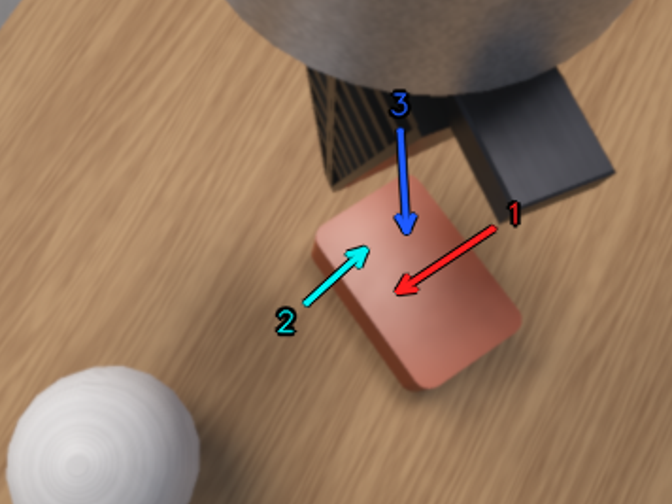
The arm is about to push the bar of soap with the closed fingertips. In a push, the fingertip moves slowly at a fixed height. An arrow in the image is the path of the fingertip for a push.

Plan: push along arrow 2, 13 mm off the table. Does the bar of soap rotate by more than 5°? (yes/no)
yes
